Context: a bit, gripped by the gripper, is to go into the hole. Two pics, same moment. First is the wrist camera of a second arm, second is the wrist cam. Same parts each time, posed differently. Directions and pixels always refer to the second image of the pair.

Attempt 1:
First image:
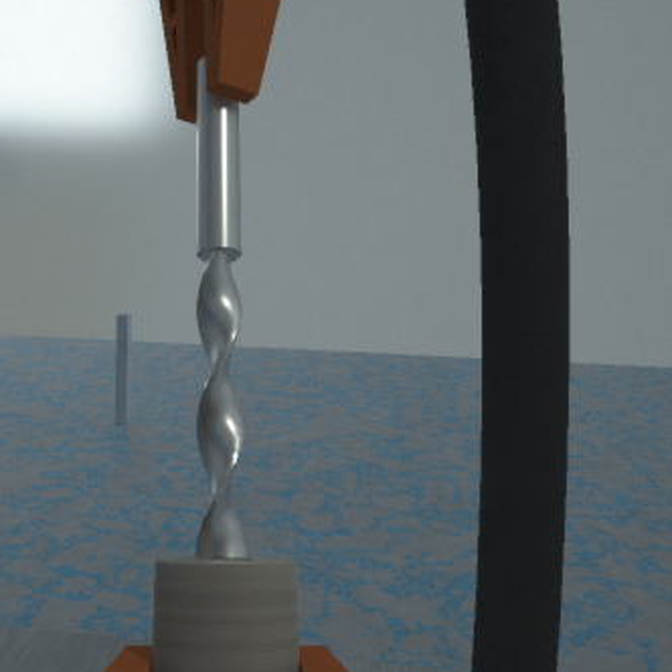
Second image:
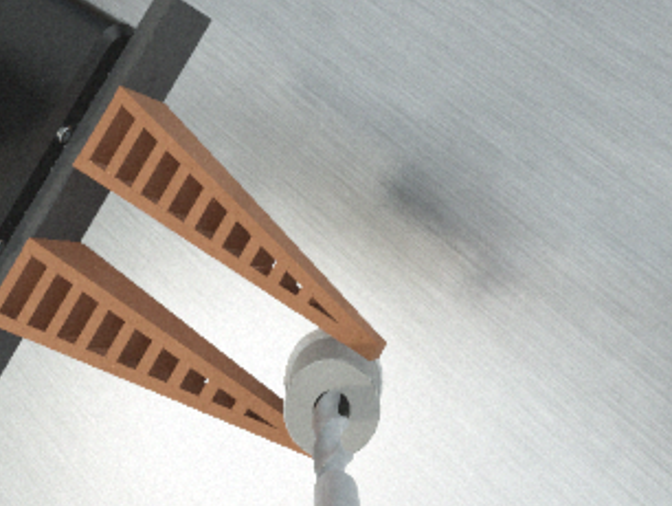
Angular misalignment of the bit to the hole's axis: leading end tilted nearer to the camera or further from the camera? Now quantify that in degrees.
Nearer, 1°
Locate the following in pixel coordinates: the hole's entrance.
[331, 409]
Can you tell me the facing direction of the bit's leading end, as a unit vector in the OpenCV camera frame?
[-0.04, 0.07, 1.00]

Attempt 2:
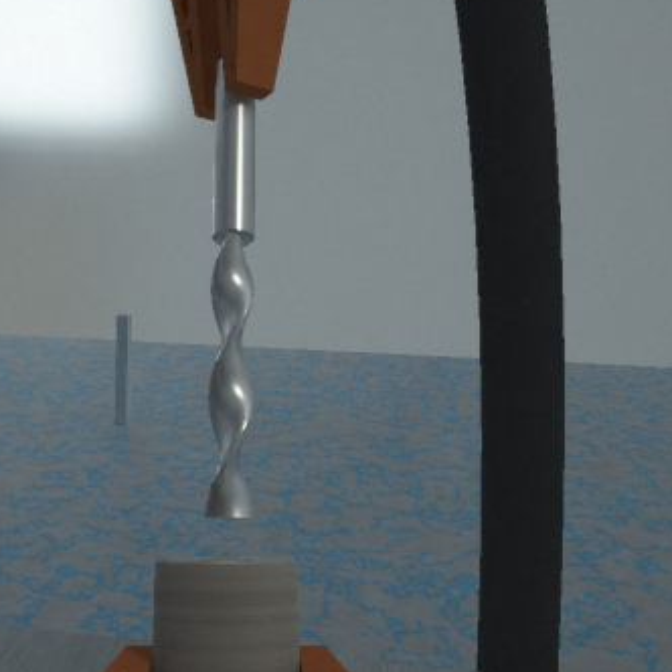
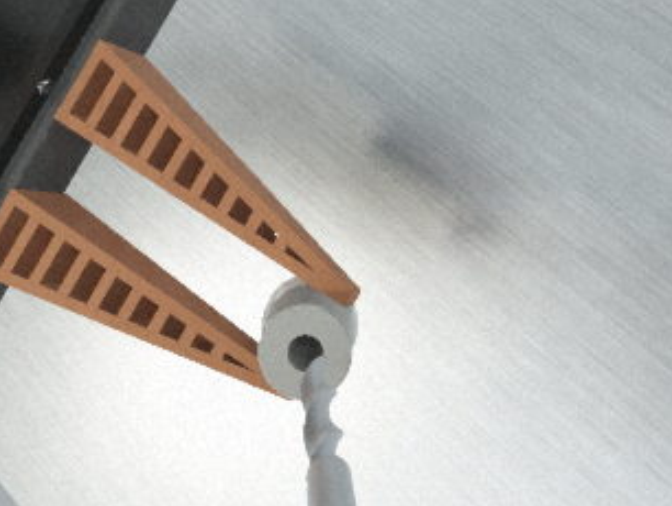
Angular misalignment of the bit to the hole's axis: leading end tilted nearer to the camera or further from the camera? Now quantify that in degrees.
Nearer, 3°
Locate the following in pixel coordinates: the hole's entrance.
[305, 353]
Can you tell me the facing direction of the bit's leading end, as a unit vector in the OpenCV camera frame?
[-0.07, -0.03, 1.00]

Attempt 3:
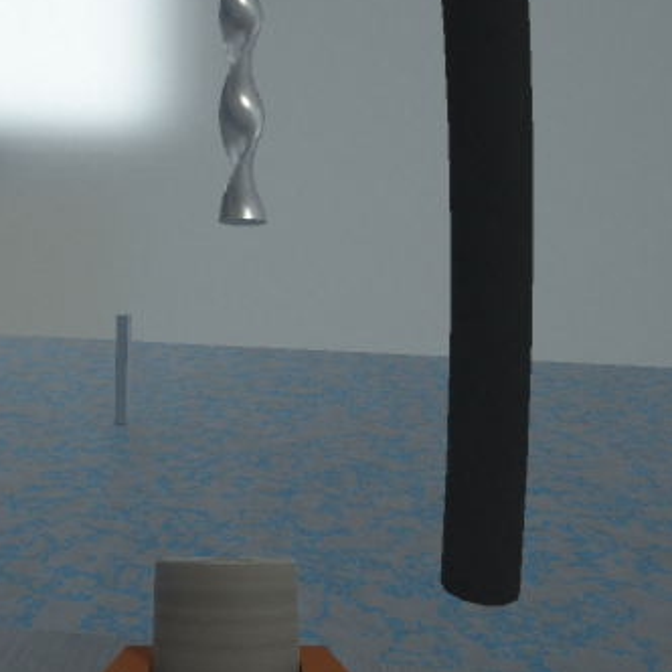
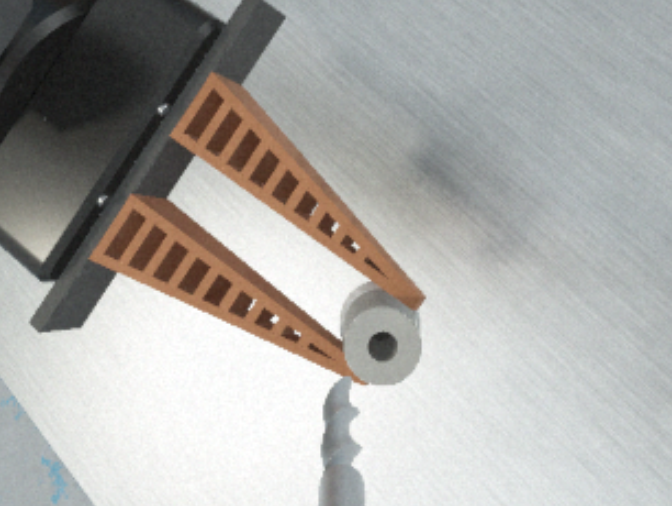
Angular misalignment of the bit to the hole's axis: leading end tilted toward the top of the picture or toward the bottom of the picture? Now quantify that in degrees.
0°
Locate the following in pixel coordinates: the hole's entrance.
[382, 346]
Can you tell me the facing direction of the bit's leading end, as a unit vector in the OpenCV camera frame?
[-0.01, 0.03, 1.00]

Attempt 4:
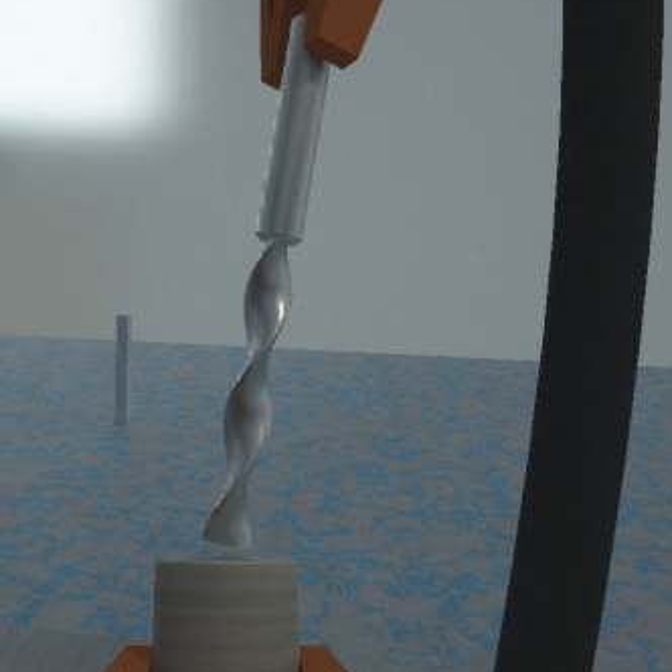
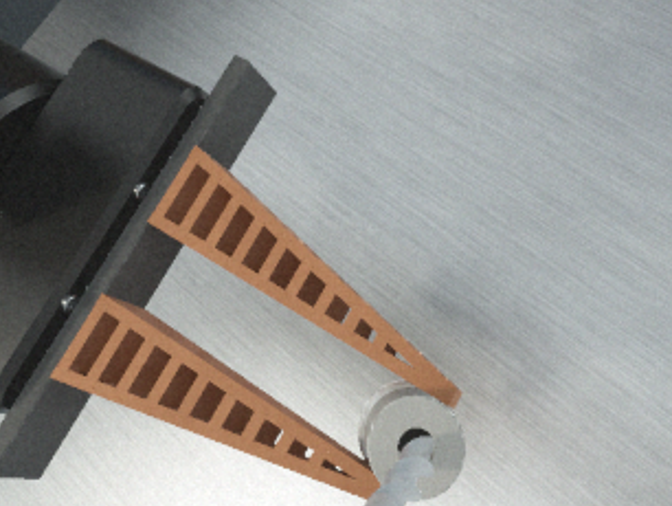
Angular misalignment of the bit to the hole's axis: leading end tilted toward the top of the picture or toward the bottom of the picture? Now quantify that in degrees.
Up, 4°
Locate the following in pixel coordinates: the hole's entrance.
[416, 447]
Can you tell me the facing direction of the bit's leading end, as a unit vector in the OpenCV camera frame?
[0.21, 0.19, 0.96]
